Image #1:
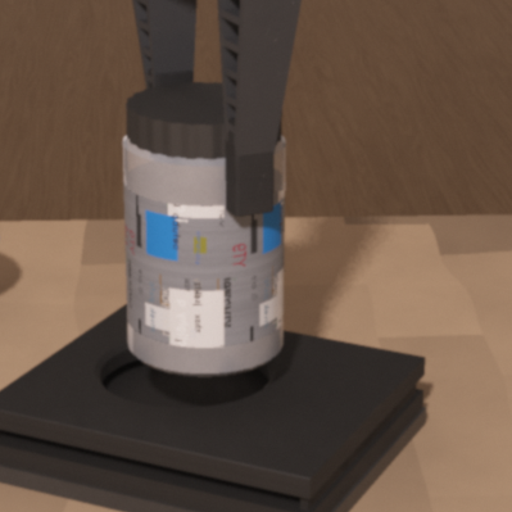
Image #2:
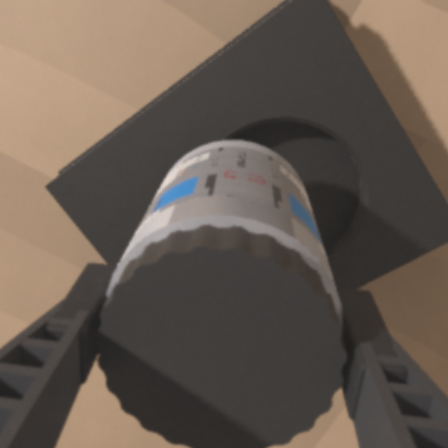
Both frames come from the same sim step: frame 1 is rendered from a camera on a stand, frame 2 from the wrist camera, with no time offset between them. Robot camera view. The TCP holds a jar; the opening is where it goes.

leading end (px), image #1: [205, 346]
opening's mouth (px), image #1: [185, 368]
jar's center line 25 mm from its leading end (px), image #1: [205, 284]
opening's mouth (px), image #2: [279, 202]
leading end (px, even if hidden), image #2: [231, 213]
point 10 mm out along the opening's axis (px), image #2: [280, 211]
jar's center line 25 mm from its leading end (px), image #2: [228, 238]
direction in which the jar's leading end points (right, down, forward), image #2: [0.16, -0.38, 0.91]
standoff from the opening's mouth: 17 mm
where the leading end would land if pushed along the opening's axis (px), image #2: [232, 198]
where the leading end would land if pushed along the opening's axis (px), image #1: [206, 387]

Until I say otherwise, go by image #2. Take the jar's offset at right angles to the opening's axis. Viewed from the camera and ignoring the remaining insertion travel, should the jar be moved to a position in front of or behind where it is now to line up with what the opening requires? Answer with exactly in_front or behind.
behind

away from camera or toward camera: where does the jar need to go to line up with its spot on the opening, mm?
away from camera, 3 mm

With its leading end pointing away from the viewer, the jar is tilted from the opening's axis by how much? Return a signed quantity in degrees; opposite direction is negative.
0.0

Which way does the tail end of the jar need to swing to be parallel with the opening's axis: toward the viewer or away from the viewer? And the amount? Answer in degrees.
0.0°

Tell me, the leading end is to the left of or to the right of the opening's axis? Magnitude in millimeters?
left, 19 mm

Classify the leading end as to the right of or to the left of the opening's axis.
left
